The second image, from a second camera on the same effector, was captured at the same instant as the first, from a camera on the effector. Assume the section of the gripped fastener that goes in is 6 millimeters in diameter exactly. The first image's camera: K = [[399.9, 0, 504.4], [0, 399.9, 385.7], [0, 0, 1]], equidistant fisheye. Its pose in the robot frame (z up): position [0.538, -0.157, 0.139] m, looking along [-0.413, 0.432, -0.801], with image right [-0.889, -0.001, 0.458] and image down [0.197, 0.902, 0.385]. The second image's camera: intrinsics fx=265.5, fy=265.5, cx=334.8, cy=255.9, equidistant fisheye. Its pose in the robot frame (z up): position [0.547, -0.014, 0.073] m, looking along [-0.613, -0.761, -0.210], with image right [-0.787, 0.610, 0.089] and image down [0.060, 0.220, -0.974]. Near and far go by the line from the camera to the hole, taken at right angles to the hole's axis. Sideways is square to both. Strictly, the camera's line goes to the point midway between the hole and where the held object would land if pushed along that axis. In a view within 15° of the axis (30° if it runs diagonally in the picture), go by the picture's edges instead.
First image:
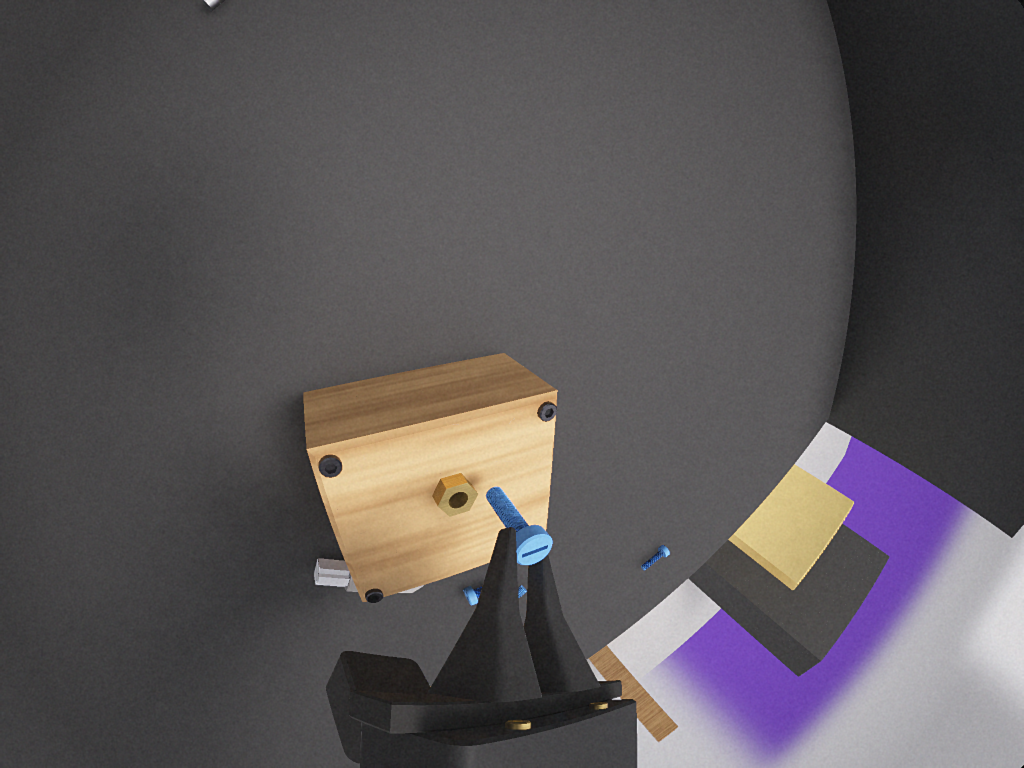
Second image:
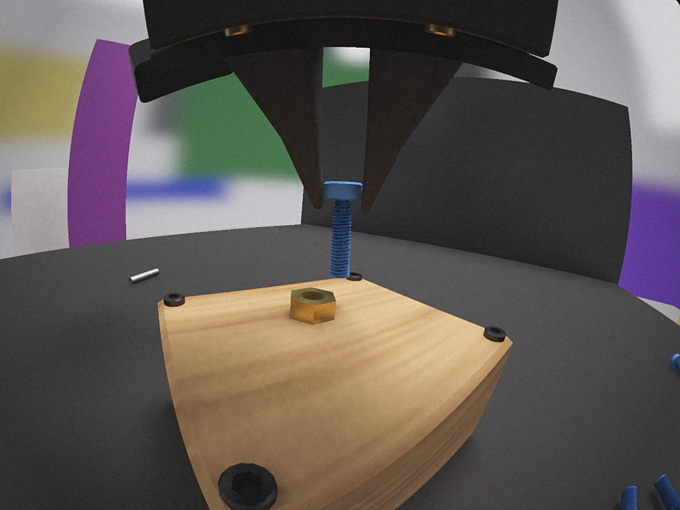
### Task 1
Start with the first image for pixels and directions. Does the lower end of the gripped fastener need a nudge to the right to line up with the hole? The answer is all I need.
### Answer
no
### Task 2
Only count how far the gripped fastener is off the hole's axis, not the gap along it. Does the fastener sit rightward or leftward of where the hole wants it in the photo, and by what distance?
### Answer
Rightward, 11 mm
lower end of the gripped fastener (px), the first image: [493, 493]
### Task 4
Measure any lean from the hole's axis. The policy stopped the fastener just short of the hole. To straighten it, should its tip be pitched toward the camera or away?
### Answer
Its tip should be pitched toward the camera.
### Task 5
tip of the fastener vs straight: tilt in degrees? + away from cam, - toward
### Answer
+3°
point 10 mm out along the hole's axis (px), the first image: [470, 519]
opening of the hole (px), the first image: [458, 500]
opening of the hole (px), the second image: [312, 295]
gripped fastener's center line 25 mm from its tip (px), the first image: [530, 544]
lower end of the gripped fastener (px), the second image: [339, 276]
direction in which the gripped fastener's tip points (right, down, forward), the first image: [-0.42, -0.37, 0.83]
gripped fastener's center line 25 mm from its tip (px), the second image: [342, 192]
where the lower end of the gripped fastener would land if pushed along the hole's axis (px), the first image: [488, 486]
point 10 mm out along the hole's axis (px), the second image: [315, 260]
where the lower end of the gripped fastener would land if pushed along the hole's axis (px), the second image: [338, 288]
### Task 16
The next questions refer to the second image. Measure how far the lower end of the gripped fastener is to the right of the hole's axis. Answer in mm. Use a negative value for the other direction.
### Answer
7
